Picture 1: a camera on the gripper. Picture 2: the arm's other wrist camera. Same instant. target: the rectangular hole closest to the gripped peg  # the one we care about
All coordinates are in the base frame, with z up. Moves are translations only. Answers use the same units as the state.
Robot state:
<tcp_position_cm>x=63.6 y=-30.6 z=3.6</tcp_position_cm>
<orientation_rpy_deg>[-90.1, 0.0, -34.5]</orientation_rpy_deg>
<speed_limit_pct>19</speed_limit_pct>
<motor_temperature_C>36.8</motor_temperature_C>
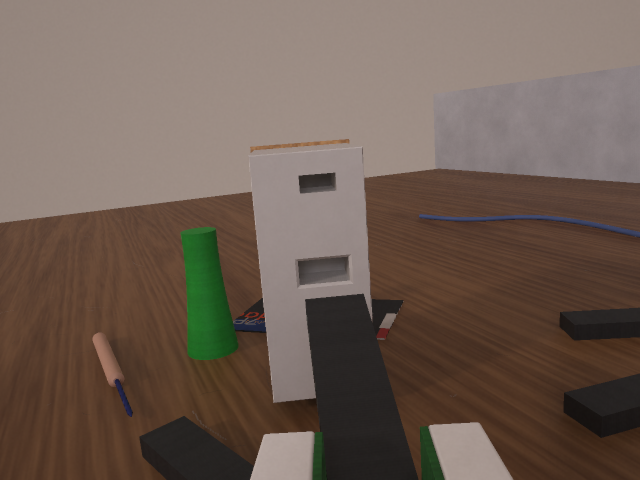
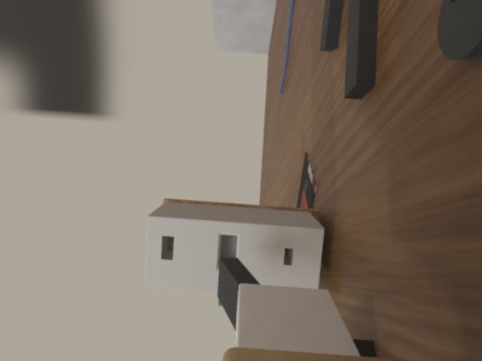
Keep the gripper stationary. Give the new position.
x=63.6 y=-30.6 z=3.6
